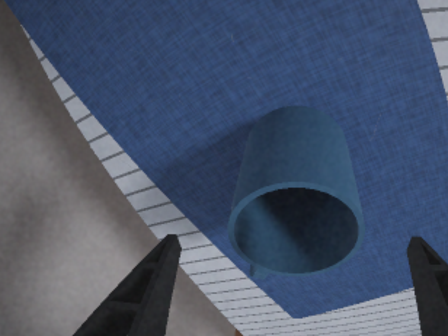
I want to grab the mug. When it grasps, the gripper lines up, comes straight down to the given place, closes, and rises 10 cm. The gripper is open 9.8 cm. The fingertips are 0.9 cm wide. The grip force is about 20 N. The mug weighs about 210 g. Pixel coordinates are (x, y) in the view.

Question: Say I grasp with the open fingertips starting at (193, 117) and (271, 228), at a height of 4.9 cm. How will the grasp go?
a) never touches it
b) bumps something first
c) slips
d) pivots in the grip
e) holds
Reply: b
